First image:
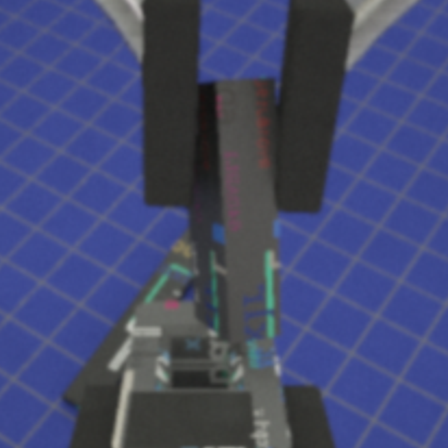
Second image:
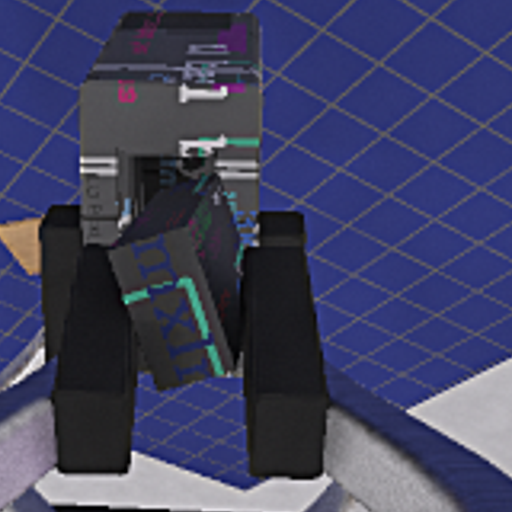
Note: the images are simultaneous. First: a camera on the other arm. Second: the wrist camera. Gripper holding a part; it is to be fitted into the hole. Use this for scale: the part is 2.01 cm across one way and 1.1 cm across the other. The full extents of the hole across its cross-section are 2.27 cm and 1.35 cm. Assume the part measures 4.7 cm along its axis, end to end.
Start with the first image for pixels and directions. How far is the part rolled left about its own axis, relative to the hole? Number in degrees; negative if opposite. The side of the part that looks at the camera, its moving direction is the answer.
-20

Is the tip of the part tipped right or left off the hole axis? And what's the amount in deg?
right, 4°

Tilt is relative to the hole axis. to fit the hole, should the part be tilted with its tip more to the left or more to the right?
left

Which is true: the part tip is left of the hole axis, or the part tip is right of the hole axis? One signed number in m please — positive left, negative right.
-0.008

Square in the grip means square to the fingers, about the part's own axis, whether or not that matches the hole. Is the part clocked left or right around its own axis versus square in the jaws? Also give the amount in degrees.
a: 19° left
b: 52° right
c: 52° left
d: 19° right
d

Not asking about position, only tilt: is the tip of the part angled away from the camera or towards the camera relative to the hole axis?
towards

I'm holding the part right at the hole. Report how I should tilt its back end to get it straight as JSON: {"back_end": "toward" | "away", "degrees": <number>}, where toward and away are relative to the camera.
{"back_end": "toward", "degrees": 11}
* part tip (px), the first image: (235, 326)
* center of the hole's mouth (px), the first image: (199, 354)
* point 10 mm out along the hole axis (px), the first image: (199, 312)
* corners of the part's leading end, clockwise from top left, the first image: (195, 318), (241, 310), (281, 335), (229, 345)
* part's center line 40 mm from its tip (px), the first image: (226, 120)
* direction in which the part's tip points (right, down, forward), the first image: [0.06, 0.92, 0.39]
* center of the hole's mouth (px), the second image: (166, 219)
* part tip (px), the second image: (206, 236)
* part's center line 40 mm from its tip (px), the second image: (178, 297)
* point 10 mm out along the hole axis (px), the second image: (162, 241)
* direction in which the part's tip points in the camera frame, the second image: [0.14, -0.22, 0.96]
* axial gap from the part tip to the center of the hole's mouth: 0.007 m
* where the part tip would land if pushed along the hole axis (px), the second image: (208, 221)
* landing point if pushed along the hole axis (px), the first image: (235, 354)

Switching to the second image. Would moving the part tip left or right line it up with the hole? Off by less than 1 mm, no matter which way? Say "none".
left

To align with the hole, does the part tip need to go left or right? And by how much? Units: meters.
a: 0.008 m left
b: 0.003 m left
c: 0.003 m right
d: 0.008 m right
a
